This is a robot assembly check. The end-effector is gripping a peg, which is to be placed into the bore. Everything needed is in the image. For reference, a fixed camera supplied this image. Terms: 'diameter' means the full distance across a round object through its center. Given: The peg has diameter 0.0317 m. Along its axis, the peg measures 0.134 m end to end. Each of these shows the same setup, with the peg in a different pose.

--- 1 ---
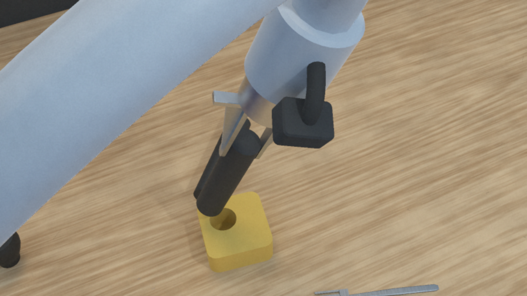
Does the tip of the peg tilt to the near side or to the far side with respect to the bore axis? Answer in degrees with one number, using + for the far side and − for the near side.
10

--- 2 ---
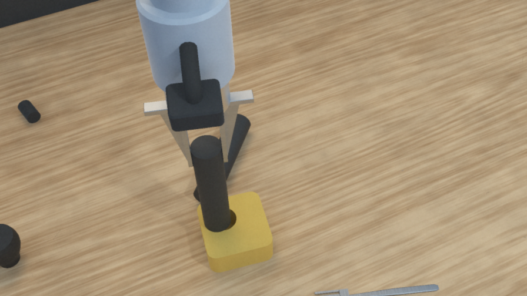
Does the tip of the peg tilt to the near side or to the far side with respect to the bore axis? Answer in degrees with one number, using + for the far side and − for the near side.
0

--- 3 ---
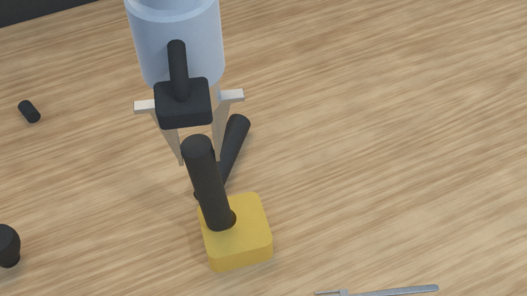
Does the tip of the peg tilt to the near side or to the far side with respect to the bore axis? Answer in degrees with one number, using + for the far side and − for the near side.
-1

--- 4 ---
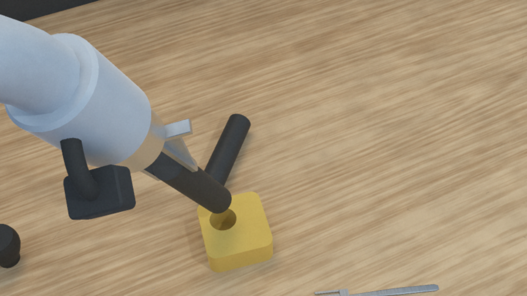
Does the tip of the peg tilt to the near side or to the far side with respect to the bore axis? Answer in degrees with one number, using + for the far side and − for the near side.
17

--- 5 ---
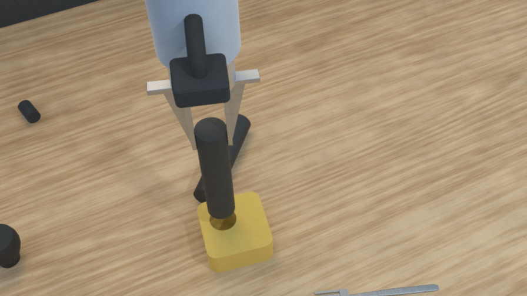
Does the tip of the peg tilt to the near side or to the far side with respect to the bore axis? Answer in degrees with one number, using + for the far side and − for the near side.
0

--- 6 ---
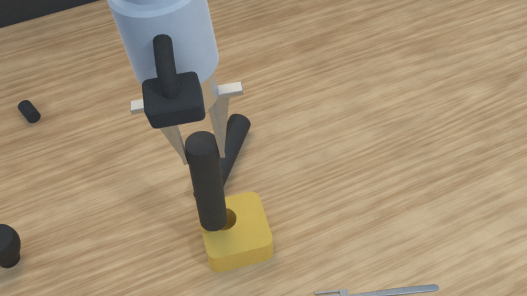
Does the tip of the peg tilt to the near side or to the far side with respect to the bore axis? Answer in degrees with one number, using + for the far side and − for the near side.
0

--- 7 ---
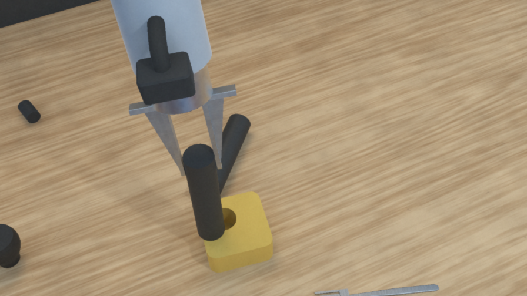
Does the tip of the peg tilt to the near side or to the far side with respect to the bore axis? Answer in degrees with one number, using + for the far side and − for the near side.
0

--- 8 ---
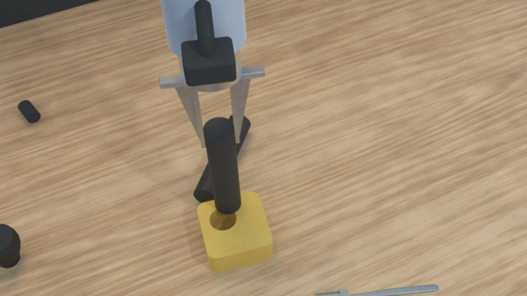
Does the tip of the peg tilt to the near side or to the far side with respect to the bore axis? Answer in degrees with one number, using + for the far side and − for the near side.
0
